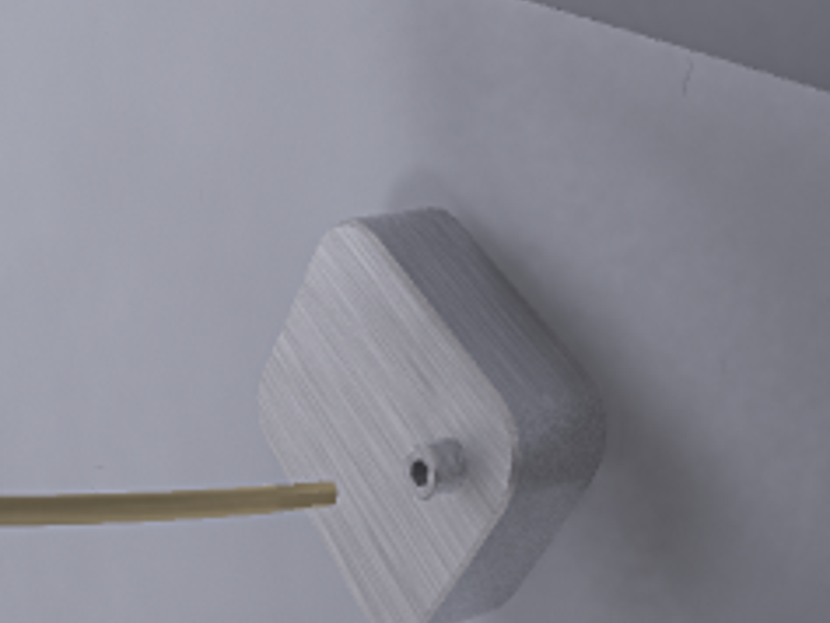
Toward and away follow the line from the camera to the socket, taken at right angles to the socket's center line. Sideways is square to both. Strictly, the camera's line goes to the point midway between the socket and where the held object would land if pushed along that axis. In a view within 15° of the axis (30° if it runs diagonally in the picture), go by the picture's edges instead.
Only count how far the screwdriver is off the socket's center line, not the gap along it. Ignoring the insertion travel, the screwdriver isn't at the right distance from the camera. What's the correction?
Bring it closer to the camera.
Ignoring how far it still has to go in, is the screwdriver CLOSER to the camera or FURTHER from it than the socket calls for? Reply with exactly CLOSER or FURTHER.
FURTHER
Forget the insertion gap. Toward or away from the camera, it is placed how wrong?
Too far away from the camera
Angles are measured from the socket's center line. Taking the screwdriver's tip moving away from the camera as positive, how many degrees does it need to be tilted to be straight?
-7°
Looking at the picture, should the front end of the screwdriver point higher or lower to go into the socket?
higher
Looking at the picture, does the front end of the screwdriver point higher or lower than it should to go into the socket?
lower
